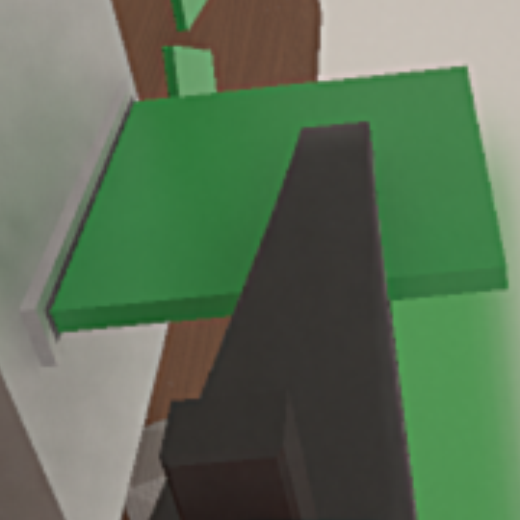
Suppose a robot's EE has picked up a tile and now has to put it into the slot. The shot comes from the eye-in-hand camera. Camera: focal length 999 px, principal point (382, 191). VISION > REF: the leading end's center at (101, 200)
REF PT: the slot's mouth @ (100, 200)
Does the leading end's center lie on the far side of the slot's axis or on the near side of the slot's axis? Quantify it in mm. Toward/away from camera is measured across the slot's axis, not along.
0.0 mm
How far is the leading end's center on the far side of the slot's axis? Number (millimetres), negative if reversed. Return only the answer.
0.0
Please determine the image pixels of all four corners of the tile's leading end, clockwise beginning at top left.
(133, 101), (138, 120), (57, 333), (49, 311)
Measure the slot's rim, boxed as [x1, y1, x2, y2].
[44, 94, 140, 343]
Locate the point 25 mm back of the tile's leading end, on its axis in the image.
(239, 185)
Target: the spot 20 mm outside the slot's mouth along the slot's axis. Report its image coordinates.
(211, 188)
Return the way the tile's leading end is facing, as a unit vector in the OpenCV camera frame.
[-0.99, 0.10, 0.05]
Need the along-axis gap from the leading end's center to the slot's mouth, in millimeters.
0.2 mm
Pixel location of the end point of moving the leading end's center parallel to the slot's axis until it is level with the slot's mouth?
(100, 200)
